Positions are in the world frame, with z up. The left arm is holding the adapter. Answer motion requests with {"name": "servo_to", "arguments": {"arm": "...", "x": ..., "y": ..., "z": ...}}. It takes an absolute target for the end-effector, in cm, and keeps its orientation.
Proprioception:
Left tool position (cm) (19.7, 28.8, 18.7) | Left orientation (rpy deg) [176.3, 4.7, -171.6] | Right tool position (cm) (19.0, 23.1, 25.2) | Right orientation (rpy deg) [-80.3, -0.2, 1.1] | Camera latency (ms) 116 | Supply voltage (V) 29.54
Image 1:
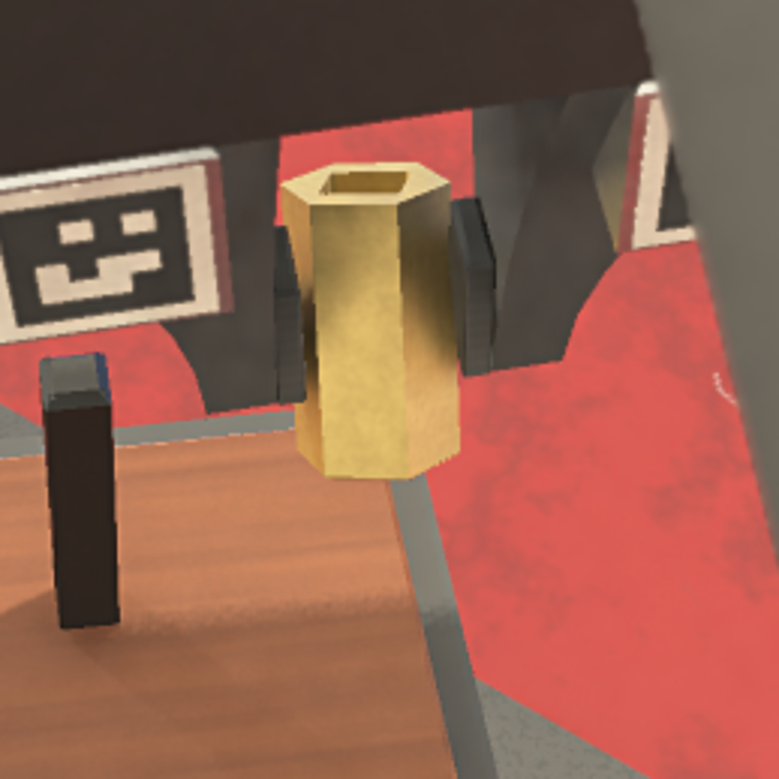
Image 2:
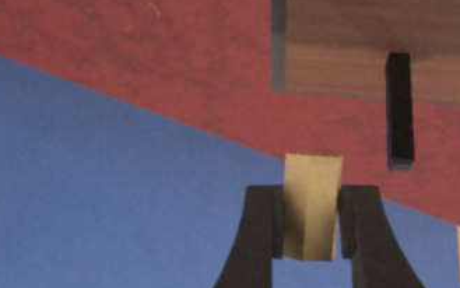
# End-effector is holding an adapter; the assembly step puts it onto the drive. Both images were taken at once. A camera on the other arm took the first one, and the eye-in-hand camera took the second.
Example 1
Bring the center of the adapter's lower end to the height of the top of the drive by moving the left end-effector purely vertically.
{"name": "servo_to", "arguments": {"arm": "left", "x": 19.7, "y": 28.8, "z": 17.9}}
